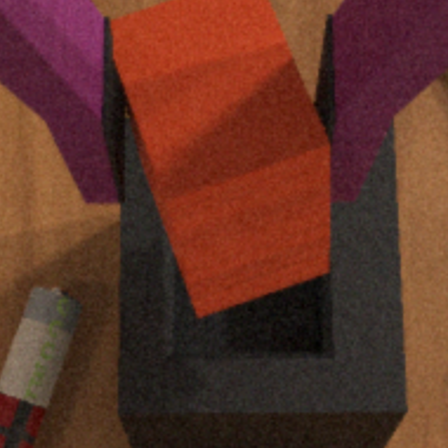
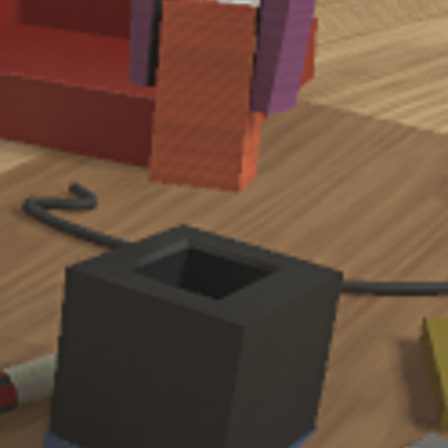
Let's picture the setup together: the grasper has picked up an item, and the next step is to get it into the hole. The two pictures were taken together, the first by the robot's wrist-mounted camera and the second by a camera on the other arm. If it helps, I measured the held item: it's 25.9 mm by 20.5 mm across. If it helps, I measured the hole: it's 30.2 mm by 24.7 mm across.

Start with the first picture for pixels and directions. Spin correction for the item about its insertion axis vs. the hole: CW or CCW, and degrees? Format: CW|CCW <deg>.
CW 19
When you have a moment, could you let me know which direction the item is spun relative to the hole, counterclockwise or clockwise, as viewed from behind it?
Counterclockwise
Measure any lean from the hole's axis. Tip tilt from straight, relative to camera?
3° toward the camera.
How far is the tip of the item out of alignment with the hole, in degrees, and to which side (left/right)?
4 degrees, right
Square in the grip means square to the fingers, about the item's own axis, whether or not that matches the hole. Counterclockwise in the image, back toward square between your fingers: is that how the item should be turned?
No
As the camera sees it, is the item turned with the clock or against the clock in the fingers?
against
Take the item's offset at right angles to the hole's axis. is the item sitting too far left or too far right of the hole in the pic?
too far left
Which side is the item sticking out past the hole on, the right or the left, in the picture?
left
